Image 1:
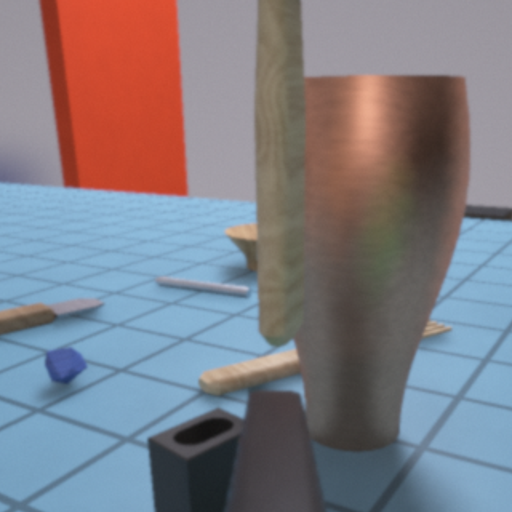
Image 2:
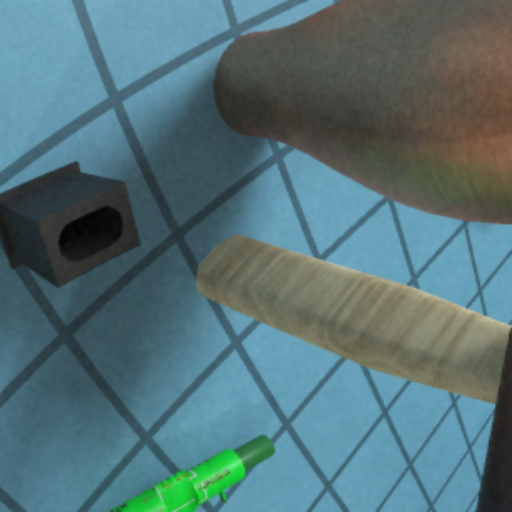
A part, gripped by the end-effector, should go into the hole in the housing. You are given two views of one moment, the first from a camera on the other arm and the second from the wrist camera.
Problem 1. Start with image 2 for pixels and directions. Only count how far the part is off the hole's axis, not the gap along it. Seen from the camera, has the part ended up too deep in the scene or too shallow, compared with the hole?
Too deep
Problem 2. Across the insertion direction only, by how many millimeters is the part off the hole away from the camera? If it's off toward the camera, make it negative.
+21.3 mm
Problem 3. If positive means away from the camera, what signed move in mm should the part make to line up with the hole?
-21.3 mm
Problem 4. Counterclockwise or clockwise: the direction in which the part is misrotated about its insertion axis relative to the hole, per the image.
counterclockwise
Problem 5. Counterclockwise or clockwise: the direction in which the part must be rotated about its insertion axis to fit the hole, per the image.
clockwise
